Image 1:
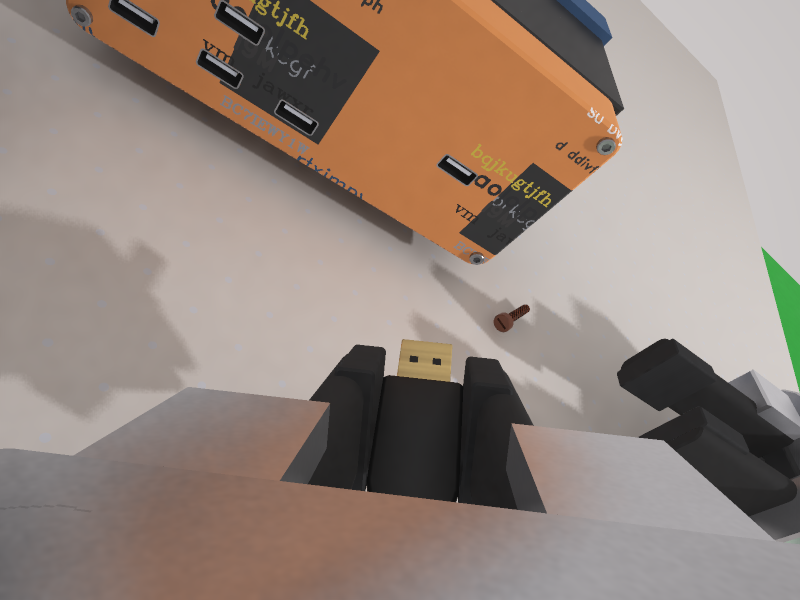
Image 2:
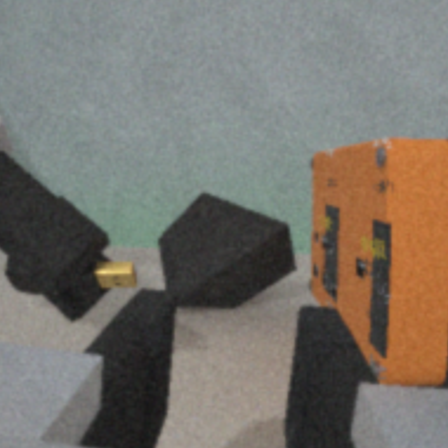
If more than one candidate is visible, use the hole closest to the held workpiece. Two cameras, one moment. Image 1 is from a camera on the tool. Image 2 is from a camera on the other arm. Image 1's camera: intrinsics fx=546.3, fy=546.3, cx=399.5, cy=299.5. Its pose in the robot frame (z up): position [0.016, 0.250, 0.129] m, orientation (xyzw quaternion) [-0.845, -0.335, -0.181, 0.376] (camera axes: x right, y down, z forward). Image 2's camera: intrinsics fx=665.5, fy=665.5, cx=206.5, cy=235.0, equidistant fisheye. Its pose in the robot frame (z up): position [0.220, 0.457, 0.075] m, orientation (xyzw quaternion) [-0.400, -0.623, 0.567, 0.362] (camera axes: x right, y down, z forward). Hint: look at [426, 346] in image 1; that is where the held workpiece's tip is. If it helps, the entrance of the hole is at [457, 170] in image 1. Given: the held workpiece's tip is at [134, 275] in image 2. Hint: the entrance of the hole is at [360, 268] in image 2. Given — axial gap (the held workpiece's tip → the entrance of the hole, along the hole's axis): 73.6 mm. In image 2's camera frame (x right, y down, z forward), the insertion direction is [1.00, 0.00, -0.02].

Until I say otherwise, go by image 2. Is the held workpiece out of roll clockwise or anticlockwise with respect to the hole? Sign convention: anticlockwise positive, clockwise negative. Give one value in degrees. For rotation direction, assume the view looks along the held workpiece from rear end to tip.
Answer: +33
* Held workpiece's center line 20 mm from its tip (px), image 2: [75, 274]
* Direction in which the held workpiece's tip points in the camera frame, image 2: [1.00, 0.00, -0.02]
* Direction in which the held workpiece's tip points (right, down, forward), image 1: [0.11, -0.73, 0.67]
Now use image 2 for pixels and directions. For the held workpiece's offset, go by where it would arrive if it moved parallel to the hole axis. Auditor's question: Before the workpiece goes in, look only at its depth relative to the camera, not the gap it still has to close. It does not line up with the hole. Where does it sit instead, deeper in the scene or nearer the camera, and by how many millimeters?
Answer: Deeper in the scene, 3.6 mm
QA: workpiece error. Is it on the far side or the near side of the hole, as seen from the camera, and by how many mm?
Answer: Far side, 3.6 mm
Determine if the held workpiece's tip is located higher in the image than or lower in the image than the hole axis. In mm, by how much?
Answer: 2.2 mm lower
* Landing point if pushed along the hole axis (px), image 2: [358, 274]
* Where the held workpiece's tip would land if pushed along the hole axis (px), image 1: [444, 170]
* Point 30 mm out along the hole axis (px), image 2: [268, 268]
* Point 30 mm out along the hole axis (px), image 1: [452, 229]
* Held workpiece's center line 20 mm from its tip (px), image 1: [419, 420]
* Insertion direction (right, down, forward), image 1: [0.11, -0.73, 0.67]
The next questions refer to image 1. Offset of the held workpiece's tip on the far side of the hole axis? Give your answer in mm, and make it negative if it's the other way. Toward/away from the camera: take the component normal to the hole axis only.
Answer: +0.5
